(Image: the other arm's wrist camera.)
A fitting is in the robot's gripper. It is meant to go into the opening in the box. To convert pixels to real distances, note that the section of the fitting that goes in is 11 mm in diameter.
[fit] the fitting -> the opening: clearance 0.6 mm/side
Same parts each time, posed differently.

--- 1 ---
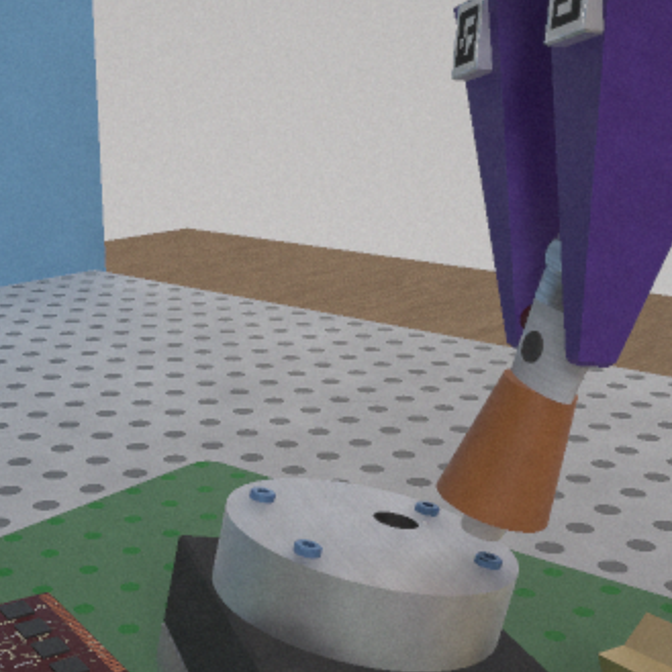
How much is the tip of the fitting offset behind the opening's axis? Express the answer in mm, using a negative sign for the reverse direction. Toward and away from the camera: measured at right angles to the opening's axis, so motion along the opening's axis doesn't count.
-8

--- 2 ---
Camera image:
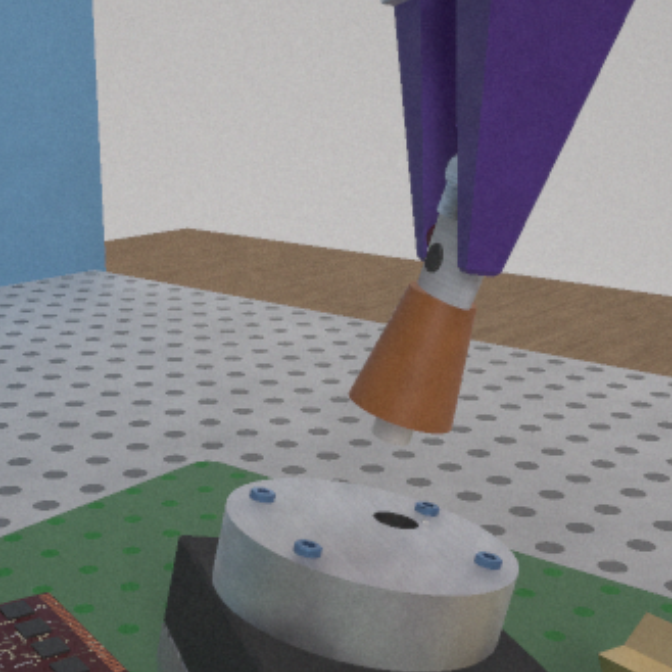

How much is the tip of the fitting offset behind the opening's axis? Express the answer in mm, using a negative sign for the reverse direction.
13

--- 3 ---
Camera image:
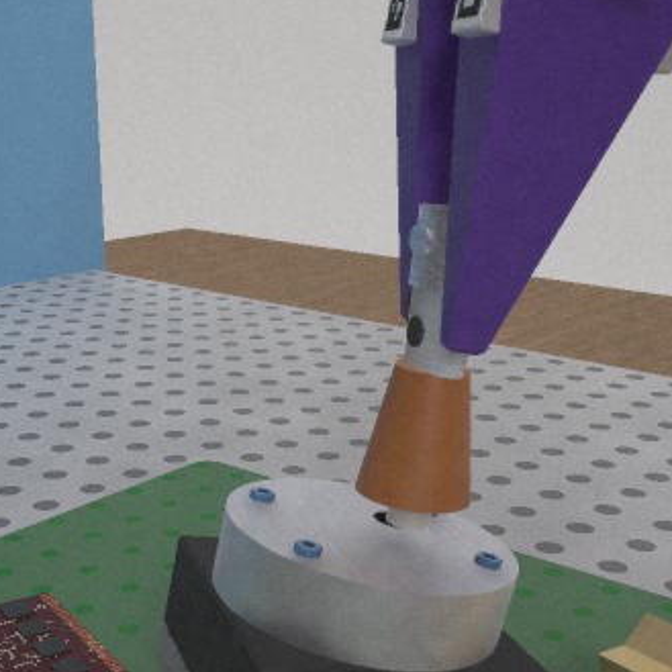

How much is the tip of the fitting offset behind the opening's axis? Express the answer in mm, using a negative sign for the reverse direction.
-10

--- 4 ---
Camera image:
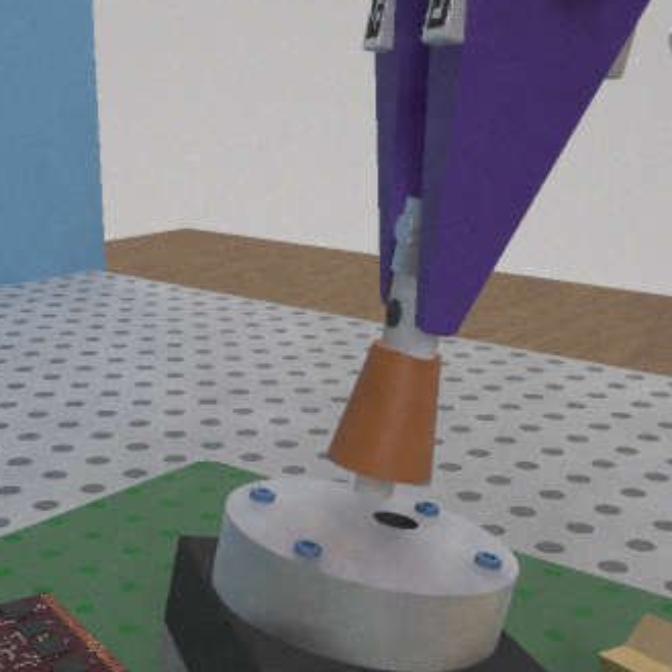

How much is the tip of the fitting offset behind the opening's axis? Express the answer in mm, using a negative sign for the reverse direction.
10

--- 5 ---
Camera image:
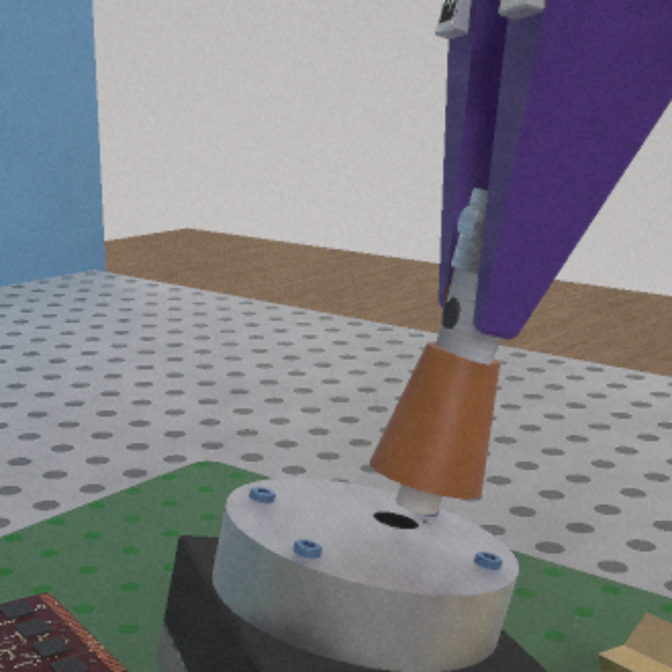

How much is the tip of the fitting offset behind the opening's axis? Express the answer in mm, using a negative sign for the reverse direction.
-10

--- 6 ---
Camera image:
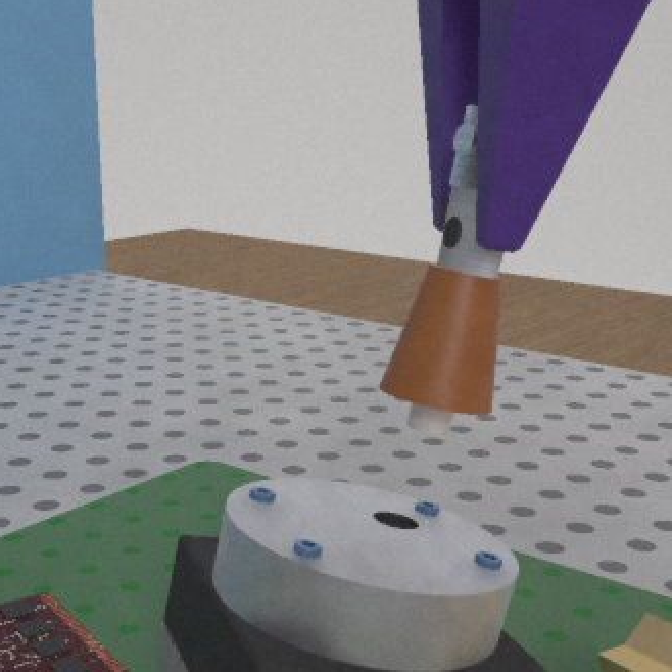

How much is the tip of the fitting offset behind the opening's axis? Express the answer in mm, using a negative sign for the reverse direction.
1

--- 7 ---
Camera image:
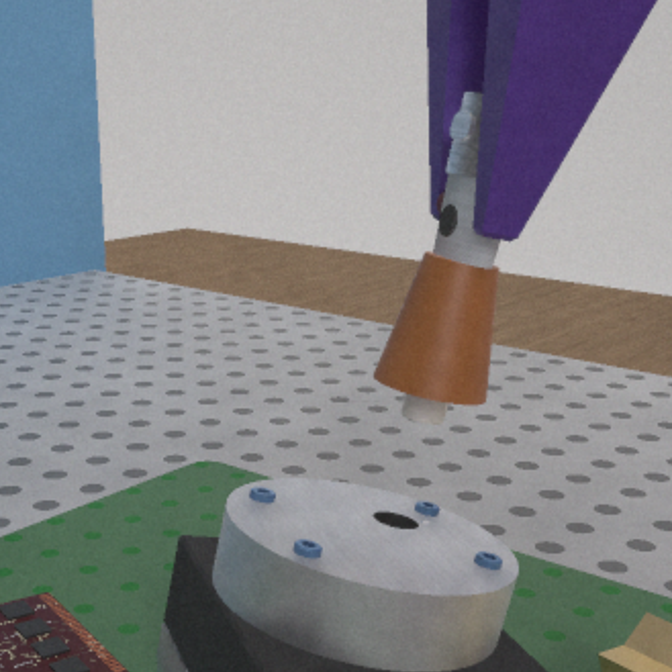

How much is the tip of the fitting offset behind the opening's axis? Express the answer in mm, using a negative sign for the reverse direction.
0

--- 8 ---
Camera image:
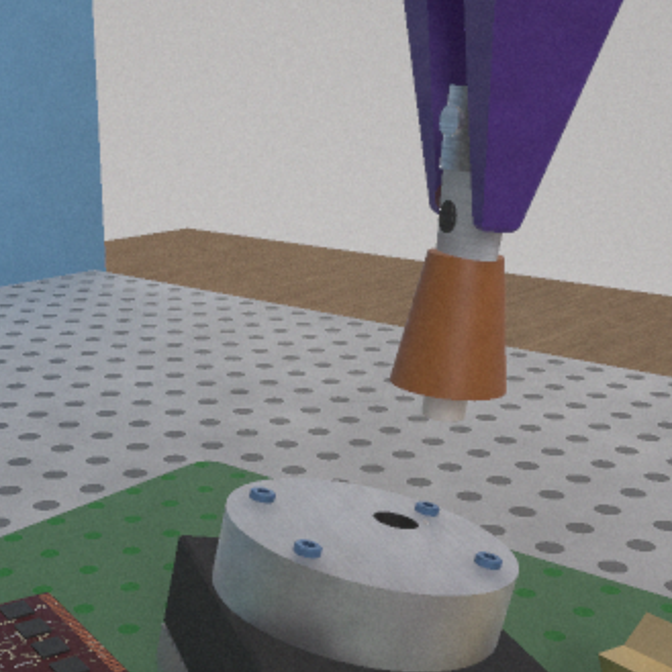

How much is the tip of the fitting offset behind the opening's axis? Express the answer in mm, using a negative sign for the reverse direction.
-1
